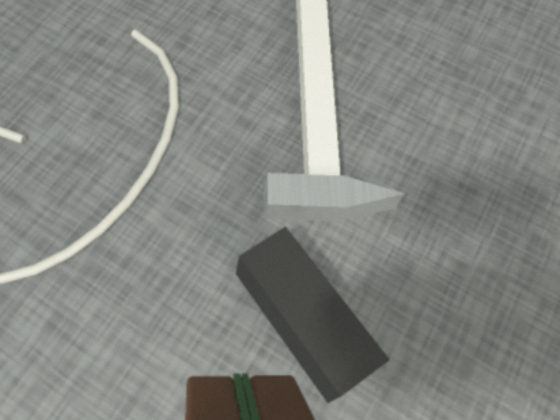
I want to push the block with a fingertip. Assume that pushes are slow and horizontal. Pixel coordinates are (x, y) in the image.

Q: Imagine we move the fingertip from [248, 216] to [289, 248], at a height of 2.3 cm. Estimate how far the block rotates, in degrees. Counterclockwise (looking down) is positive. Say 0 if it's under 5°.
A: -16
